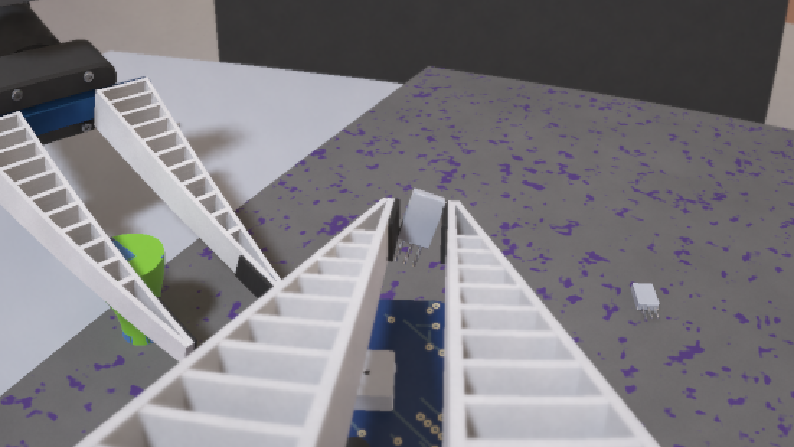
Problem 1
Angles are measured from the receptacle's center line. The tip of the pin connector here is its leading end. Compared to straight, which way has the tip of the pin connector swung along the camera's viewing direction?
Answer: Toward the camera

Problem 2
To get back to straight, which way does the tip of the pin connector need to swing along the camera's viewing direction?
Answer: Away from the camera

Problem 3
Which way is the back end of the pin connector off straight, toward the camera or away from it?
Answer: Away from the camera, by 23°.

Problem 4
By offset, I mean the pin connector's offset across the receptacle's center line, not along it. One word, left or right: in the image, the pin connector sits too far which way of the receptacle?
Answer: right

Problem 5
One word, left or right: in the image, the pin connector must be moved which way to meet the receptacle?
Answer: left

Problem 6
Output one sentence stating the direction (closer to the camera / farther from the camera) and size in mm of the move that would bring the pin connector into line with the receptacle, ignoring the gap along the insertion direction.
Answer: Move it 32 mm closer to the camera.

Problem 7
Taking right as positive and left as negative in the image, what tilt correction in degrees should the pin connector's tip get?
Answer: 20°

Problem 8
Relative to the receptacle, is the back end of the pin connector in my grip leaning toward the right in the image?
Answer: Yes
